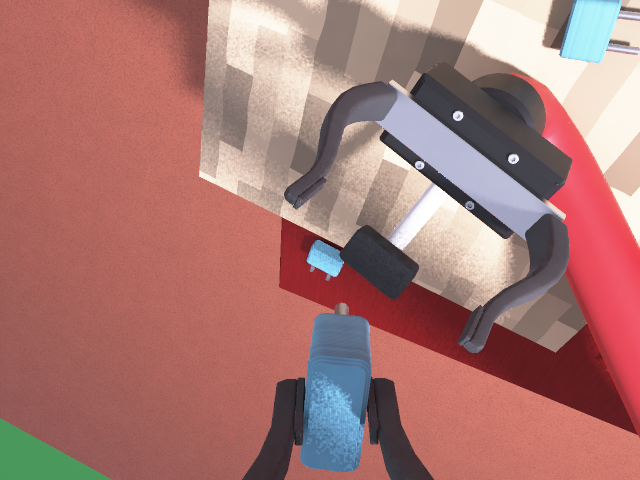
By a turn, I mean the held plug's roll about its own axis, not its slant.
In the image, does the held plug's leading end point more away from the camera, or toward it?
Away

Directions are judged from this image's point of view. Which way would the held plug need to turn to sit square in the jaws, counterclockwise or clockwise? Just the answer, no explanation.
Counterclockwise
